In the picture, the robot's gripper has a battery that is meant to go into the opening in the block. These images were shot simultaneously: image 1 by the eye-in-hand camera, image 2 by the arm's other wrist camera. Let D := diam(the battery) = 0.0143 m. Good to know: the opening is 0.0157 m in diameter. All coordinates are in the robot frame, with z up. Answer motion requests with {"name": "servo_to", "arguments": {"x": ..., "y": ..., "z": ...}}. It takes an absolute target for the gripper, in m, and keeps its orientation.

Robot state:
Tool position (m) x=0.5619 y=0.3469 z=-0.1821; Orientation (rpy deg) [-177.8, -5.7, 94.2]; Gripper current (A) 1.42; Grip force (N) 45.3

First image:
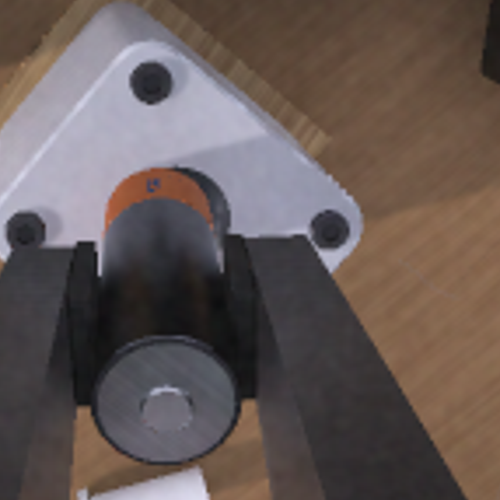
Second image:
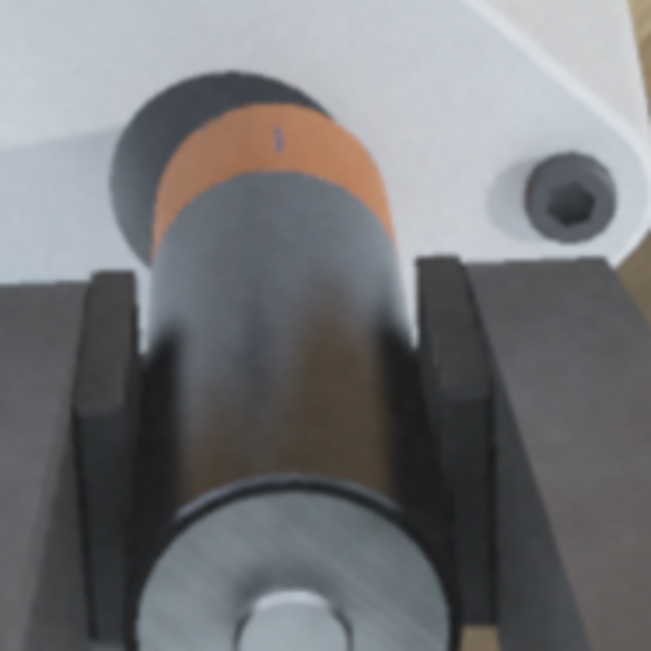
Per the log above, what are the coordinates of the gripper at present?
x=0.5619 y=0.3469 z=-0.1821
